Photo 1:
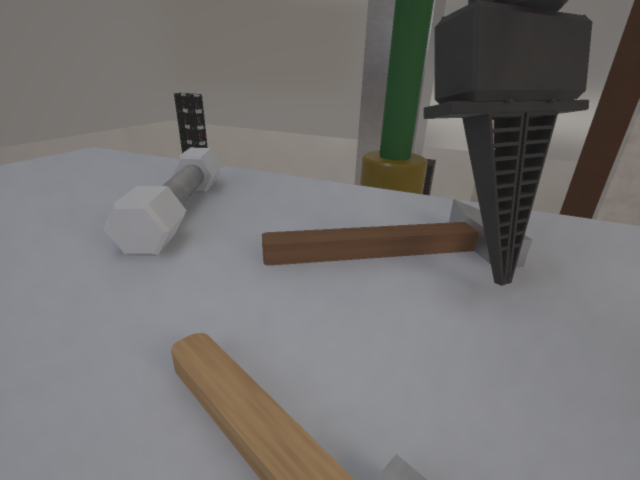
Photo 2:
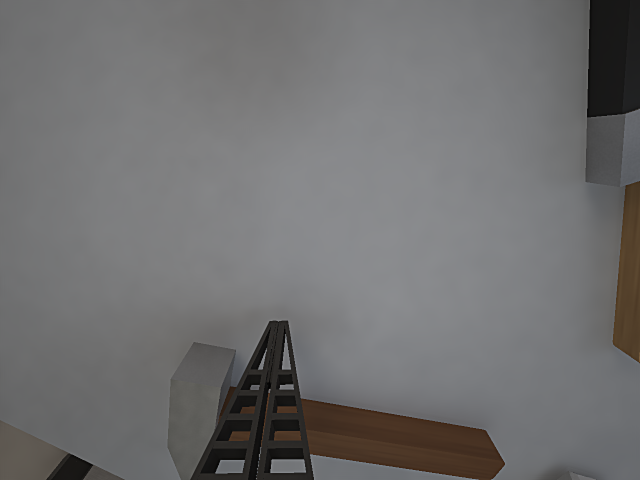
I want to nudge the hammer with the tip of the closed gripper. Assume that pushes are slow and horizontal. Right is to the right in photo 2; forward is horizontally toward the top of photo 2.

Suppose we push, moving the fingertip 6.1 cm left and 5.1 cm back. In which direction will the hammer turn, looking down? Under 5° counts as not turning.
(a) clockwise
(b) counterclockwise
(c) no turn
b

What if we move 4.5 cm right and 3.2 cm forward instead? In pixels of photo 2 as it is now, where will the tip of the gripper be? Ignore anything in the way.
(379, 264)

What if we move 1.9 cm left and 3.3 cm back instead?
(247, 375)

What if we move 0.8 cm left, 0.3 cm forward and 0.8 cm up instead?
(257, 331)

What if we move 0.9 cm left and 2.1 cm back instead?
(264, 357)

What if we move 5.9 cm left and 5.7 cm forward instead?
(120, 207)
